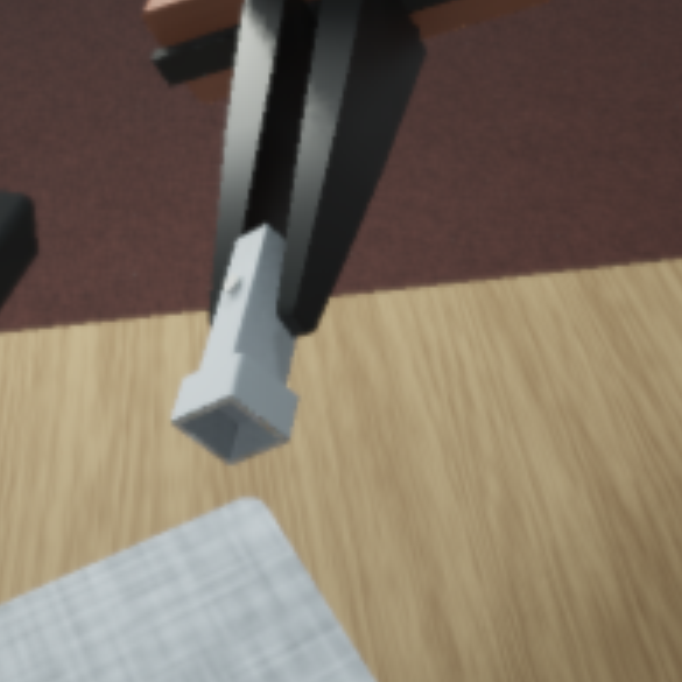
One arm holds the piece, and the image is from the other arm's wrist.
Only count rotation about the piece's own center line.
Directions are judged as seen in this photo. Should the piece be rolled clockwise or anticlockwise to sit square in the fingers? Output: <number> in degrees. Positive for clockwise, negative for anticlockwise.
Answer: +15
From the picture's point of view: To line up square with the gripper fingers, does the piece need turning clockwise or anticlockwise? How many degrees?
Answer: 15° clockwise
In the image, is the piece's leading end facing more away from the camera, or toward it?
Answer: toward
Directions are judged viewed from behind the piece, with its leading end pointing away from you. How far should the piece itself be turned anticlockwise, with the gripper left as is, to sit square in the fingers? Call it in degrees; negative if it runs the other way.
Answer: +15
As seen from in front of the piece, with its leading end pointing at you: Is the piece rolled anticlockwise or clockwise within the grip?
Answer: anticlockwise
